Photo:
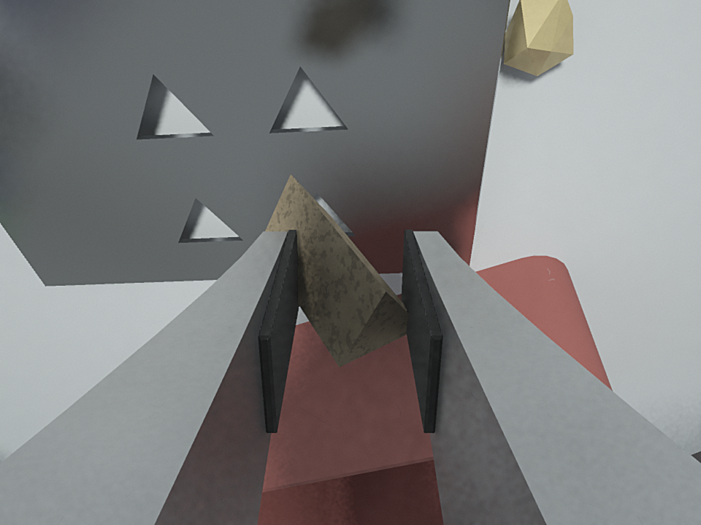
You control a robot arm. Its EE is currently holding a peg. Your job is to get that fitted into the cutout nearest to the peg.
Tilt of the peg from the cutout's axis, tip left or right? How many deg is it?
Left, 29°
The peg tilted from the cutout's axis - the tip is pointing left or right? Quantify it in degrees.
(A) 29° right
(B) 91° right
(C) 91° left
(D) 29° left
D
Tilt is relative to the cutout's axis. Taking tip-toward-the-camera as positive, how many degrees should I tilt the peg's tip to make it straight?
6 degrees
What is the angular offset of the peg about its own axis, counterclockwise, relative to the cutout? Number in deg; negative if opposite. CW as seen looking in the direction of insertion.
-3
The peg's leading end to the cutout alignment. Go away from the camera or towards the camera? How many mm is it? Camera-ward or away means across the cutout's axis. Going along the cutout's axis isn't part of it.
0 mm
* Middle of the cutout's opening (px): (306, 111)
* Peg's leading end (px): (294, 212)
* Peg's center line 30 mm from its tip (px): (360, 299)
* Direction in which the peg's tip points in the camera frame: [-0.50, -0.63, 0.60]
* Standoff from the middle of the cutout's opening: 45 mm
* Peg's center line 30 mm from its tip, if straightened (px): (283, 316)
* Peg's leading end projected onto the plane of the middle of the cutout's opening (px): (305, 109)
